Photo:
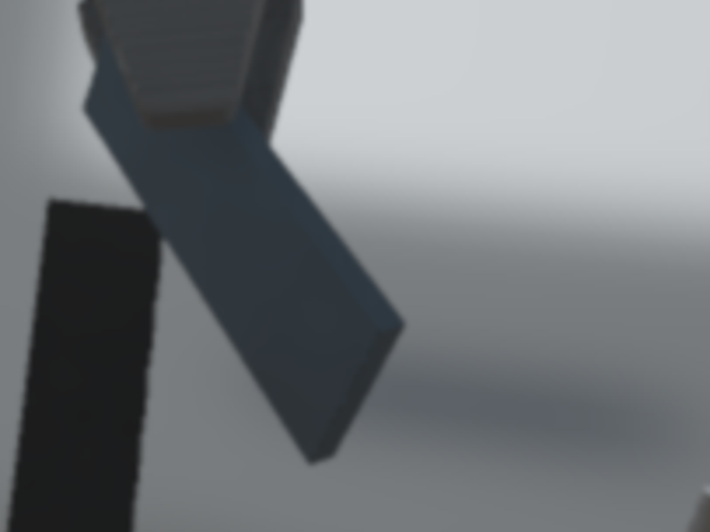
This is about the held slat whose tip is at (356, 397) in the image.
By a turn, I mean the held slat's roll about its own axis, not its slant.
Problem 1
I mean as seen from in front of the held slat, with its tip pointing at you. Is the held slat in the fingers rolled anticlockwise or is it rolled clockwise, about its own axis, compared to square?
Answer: clockwise
